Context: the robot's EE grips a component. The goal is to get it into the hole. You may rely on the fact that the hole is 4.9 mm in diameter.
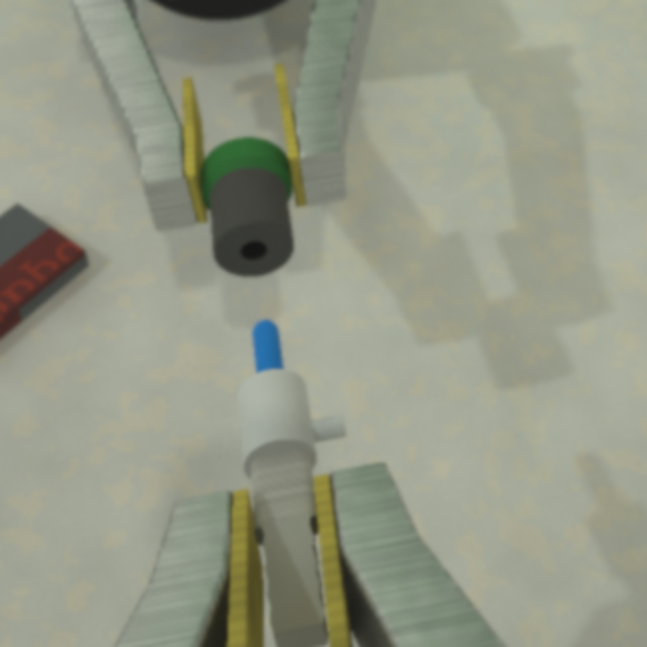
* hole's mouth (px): (254, 250)
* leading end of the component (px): (264, 327)
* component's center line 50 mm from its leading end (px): (298, 615)

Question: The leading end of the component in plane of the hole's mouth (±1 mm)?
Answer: no
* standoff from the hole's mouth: 21.5 mm
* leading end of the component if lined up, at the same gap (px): (263, 342)
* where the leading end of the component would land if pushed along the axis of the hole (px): (255, 235)

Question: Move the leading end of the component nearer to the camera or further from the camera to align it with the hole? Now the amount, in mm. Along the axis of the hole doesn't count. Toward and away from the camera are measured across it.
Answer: further, 3.9 mm

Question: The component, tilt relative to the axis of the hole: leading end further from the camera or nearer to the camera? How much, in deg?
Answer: further, 4°
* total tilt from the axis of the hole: 4°
